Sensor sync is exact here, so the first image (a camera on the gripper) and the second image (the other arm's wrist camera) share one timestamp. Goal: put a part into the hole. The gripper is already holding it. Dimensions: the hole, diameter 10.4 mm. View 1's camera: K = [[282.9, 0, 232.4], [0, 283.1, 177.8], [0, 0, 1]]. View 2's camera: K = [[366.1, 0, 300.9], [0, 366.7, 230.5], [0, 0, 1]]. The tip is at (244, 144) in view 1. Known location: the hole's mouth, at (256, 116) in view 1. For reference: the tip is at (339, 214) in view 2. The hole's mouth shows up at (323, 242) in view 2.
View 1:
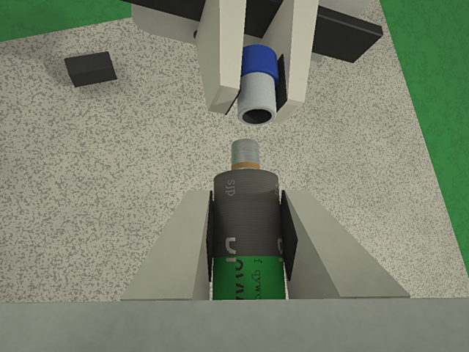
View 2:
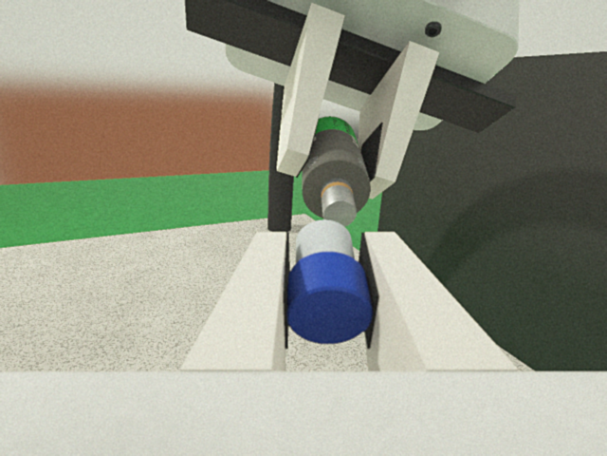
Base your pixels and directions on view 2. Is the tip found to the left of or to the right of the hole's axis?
right
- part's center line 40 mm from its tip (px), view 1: (248, 272)
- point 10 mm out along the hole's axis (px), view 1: (257, 143)
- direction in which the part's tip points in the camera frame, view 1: [-0.01, -0.95, 0.31]
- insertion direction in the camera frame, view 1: [-0.01, -0.95, 0.31]
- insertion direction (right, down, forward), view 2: [0.00, 0.59, -0.81]
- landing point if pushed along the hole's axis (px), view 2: (343, 240)
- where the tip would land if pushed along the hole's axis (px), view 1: (244, 113)
